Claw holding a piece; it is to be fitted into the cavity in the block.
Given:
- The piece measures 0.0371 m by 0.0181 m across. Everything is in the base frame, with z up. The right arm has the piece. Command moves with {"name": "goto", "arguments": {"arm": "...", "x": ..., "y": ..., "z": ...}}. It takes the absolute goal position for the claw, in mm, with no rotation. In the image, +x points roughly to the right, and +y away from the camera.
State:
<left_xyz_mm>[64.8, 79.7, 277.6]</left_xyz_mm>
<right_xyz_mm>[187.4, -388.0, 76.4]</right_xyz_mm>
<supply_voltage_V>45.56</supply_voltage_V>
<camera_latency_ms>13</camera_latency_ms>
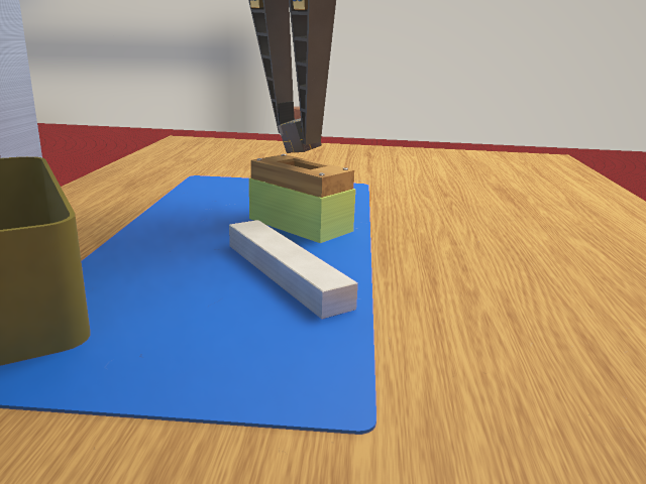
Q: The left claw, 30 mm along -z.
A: {"name": "goto", "arguments": {"arm": "left", "x": 64.8, "y": 79.7, "z": 247.6}}
